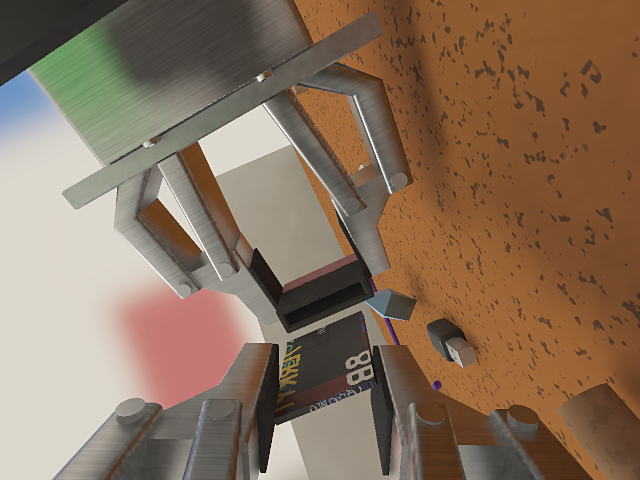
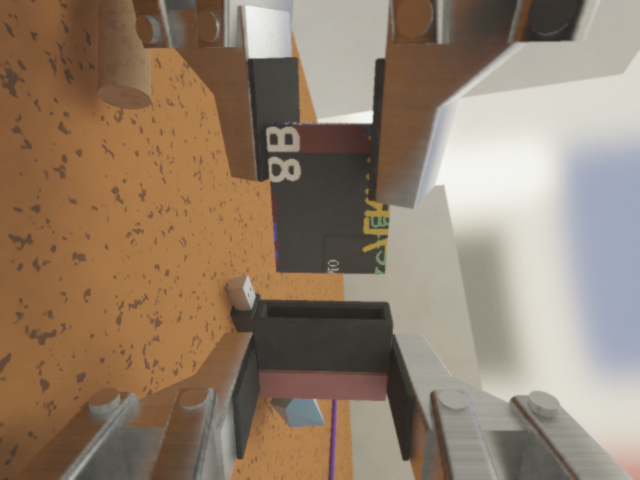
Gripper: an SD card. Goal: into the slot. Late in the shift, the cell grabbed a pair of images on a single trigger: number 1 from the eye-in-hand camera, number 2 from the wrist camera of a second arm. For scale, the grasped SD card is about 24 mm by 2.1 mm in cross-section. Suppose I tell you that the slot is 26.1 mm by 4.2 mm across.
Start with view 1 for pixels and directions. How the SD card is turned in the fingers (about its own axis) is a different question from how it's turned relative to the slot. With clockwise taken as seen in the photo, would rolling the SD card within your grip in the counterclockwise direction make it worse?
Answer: Yes

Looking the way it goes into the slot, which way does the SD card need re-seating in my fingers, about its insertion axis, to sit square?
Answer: Clockwise

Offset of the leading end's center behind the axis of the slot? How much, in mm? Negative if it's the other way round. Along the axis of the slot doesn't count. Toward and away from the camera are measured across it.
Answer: 4.0

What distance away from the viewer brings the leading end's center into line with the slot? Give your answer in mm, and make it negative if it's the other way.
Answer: -4.0

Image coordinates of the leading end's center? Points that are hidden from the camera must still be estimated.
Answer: (325, 329)

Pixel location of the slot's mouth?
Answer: (324, 304)

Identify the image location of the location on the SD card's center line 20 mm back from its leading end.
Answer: (324, 369)

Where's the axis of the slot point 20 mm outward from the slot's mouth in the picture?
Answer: (324, 337)

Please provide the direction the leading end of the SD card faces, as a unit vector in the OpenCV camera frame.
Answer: [0.02, -0.26, 0.97]

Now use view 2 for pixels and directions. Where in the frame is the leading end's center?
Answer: (330, 271)

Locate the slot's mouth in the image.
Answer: (323, 310)

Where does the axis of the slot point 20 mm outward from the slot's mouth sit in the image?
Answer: (322, 229)

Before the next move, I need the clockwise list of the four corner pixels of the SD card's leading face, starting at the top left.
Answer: (277, 268), (383, 269), (384, 274), (276, 273)

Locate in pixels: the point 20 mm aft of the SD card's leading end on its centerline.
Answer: (330, 185)

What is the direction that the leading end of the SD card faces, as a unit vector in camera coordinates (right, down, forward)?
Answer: [0.01, 0.89, 0.45]

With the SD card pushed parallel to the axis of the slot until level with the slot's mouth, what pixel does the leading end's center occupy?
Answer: (330, 301)

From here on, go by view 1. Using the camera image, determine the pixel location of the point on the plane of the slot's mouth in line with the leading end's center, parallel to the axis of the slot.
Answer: (325, 316)

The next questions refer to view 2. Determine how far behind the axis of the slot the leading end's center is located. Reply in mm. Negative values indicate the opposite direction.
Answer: 3.7

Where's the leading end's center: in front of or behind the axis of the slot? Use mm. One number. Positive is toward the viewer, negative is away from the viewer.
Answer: -3.7
